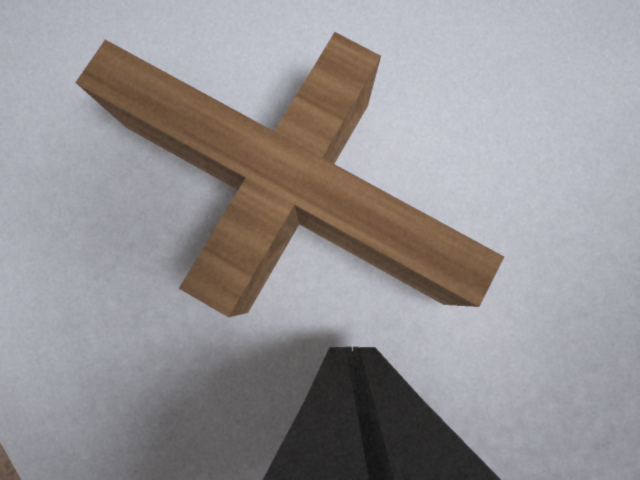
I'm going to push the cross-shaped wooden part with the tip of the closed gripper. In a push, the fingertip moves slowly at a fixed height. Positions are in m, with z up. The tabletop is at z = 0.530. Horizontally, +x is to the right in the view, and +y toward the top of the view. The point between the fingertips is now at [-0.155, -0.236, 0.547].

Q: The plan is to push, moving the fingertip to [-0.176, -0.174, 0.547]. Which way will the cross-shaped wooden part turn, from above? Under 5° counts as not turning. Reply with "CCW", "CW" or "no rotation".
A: no rotation

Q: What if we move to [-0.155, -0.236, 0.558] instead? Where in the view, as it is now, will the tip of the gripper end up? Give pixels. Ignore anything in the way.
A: [354, 379]
